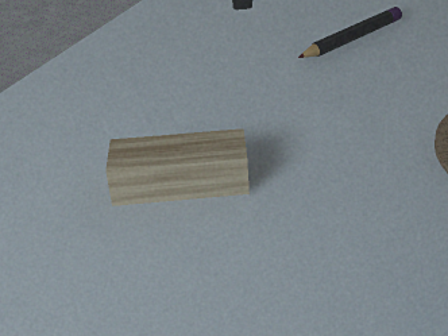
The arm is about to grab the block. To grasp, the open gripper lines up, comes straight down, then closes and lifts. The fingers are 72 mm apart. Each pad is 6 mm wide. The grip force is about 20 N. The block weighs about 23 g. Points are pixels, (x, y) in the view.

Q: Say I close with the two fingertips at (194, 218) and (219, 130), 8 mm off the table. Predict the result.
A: It's held firmly, and lifts cleanly.
